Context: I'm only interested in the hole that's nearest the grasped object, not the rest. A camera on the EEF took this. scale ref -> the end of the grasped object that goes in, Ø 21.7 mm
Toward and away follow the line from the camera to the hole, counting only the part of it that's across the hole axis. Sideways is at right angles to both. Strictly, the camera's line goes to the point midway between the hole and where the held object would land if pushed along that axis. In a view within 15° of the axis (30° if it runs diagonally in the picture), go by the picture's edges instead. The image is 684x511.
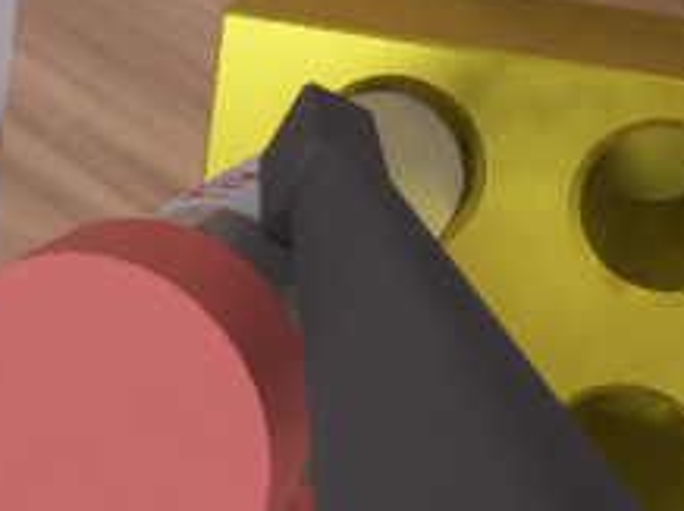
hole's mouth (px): (392, 166)
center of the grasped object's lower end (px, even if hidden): (382, 171)
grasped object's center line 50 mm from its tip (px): (293, 253)
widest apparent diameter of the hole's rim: 165 px
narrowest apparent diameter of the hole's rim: 157 px
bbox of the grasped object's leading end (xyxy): [312, 99, 455, 244]
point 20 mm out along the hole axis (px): (372, 204)
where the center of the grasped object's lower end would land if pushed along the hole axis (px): (385, 166)
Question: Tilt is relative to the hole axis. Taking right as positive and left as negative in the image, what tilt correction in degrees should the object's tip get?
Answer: -5°
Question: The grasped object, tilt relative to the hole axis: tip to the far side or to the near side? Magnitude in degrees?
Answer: far side, 2°
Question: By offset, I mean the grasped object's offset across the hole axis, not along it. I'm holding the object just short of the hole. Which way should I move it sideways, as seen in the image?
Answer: Right.
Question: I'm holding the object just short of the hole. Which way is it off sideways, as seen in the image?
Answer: Left.
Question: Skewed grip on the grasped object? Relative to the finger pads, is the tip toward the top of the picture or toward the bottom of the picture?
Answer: down
